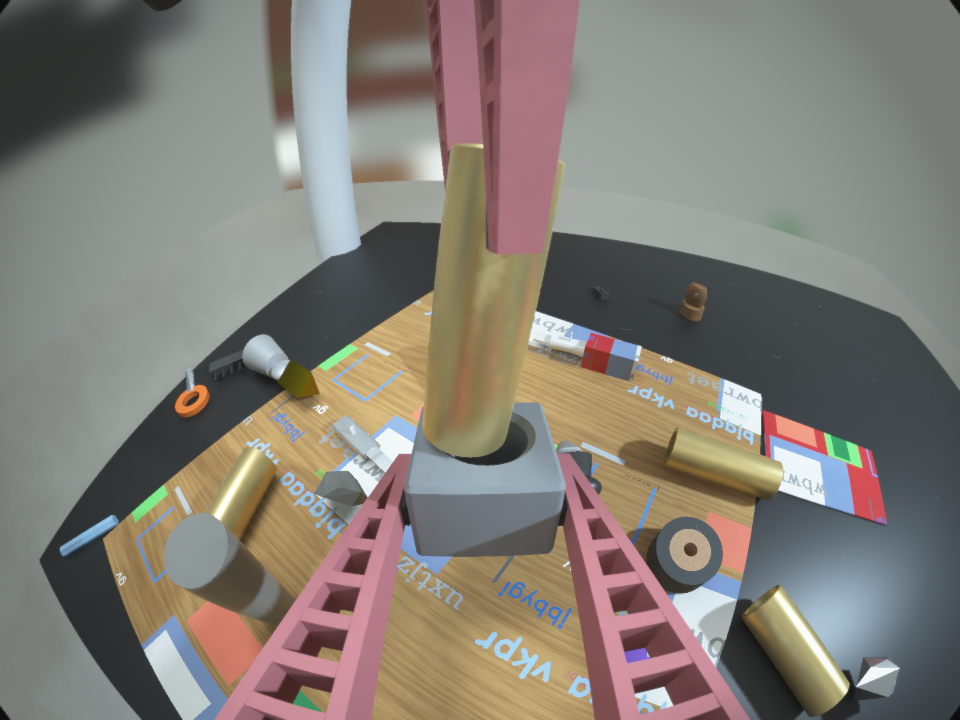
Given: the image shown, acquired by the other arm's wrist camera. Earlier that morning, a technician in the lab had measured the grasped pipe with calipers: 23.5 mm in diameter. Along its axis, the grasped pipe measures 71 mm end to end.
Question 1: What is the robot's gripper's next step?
Tilt the grasped pipe's tail end 8° left and 5° to the far side, pivoting on its leading end. Shift the grasped pipe 5.9 mm right. Then push it straight in.
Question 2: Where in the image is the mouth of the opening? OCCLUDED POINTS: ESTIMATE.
[486, 433]
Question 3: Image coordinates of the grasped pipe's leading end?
[464, 427]
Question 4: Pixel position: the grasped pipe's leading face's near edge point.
[463, 456]
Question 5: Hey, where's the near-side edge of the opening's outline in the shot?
[487, 460]
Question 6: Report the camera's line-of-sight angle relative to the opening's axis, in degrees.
54
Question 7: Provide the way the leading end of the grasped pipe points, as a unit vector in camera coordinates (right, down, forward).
[-0.14, 0.86, 0.48]
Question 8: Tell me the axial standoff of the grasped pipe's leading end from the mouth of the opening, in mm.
2.2
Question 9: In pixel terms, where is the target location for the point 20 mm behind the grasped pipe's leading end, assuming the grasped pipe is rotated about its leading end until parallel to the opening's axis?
[462, 362]
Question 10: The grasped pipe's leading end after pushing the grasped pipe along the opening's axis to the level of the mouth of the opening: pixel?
[465, 433]
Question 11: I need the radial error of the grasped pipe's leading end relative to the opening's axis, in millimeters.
5.9
